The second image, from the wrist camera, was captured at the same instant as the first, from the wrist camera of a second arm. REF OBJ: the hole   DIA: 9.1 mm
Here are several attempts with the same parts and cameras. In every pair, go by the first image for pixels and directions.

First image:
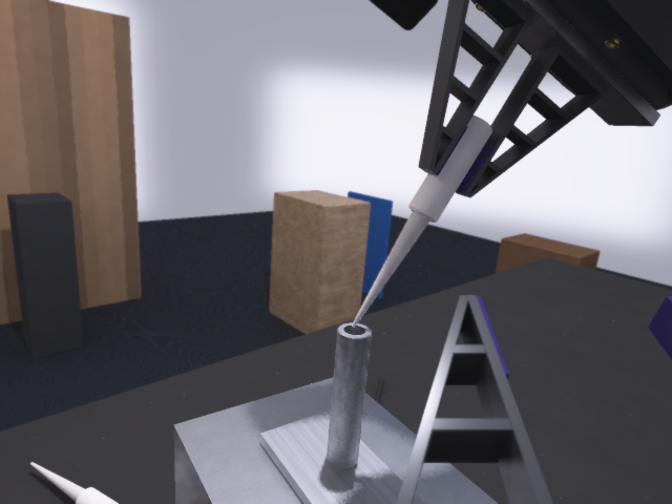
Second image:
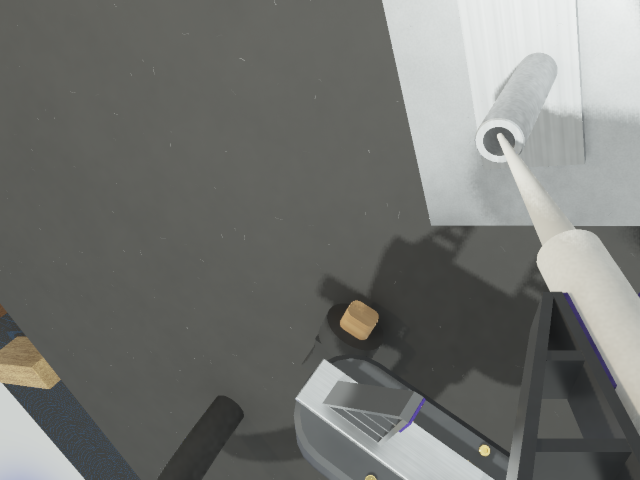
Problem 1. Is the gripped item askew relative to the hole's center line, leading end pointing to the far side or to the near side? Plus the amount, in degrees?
10.5° to the near side
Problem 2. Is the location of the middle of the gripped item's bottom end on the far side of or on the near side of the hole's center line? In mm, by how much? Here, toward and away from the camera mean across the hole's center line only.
2.0 mm to the far side
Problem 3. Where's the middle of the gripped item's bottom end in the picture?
[353, 326]

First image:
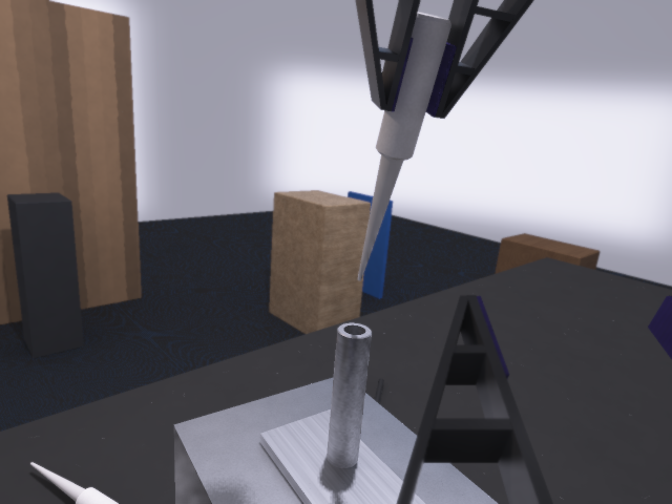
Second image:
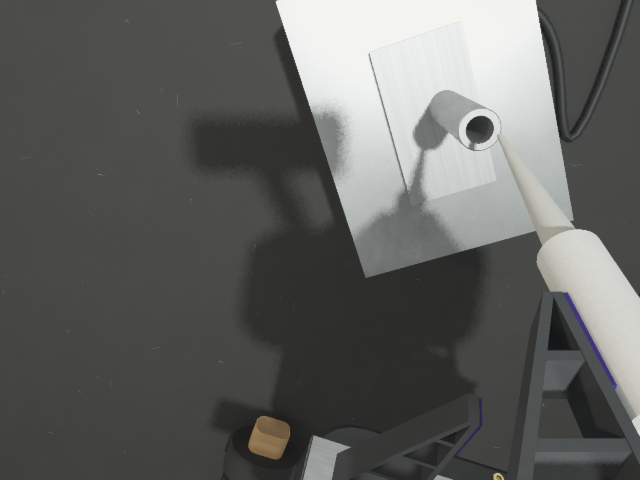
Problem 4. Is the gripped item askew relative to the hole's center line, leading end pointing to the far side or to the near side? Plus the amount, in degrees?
15.2° to the far side
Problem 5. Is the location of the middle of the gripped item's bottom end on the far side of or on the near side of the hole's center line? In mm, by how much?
1.8 mm to the far side
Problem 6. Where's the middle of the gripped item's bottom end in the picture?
[359, 279]

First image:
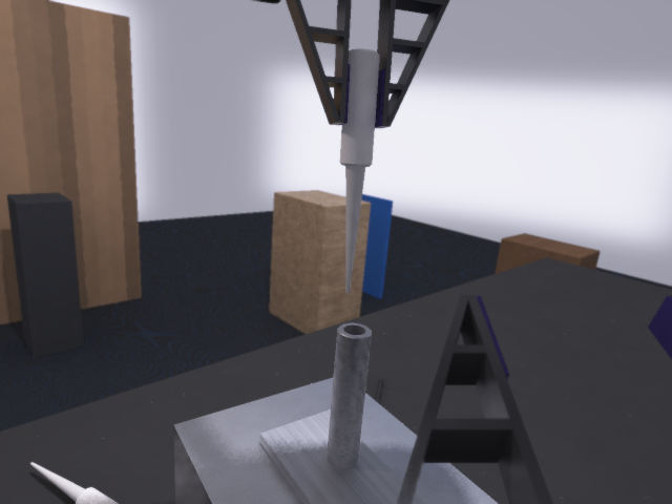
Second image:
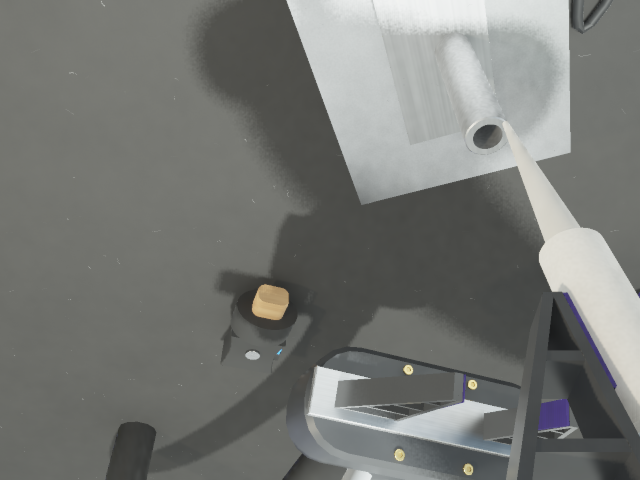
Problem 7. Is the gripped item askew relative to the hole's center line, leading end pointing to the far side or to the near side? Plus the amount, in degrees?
2.7° to the near side
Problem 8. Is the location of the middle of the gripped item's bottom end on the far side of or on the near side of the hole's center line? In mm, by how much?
11.3 mm to the far side
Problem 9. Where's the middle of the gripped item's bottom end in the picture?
[347, 292]
